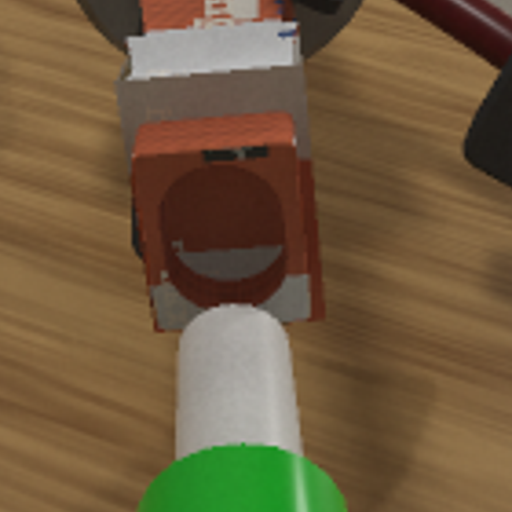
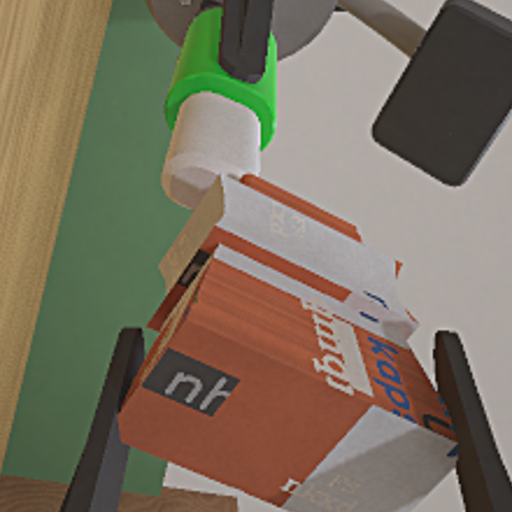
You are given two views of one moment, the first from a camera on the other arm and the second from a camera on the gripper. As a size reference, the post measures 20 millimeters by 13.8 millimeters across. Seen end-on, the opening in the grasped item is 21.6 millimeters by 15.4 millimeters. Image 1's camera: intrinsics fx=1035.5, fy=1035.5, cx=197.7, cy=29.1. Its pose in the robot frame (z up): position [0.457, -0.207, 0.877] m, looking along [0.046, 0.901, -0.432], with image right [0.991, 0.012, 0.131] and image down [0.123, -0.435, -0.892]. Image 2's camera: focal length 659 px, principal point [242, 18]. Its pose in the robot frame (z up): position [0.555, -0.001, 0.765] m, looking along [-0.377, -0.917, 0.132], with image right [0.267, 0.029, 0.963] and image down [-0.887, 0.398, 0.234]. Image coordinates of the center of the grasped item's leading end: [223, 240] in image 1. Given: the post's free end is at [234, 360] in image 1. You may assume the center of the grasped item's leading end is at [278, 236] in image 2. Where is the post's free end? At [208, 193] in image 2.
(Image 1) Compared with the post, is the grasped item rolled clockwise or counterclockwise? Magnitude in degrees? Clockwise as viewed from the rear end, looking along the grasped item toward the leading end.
Clockwise, 4.4°

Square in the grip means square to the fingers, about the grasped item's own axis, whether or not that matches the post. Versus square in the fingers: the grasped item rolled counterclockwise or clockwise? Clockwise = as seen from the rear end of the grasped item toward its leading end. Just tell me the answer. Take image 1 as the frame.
Clockwise

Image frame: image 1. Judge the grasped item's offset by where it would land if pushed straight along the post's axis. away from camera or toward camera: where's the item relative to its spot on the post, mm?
toward camera, 16 mm

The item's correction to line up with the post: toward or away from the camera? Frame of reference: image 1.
Away

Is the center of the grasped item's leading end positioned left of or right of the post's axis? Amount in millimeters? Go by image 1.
Left, 1 mm

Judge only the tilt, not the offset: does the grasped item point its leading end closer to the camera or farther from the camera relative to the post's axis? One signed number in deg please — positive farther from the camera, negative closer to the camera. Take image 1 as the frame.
0.8

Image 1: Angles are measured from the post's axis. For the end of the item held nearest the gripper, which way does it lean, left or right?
right

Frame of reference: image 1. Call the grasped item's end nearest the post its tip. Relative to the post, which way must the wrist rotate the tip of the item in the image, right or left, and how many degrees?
Right, 2.2 degrees

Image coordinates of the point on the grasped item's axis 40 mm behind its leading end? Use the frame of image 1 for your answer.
[227, 99]

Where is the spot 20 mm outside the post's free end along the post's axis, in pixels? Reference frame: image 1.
[229, 269]

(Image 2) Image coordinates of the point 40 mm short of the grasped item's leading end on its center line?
[287, 424]

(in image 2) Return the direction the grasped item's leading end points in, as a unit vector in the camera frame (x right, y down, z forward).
[0.02, -0.35, 0.94]

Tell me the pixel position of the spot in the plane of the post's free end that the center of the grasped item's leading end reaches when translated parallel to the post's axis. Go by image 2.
[278, 225]

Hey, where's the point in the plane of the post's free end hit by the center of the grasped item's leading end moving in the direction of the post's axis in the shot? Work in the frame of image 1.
[224, 254]
